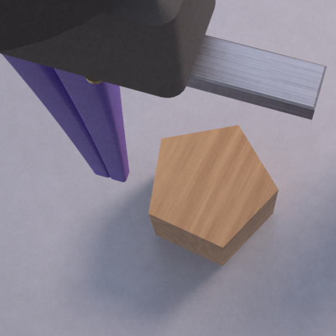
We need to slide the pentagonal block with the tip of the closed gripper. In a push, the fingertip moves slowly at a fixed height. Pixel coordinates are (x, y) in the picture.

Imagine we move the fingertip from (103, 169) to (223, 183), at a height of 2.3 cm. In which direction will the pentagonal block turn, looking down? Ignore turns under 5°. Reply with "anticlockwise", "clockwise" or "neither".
clockwise
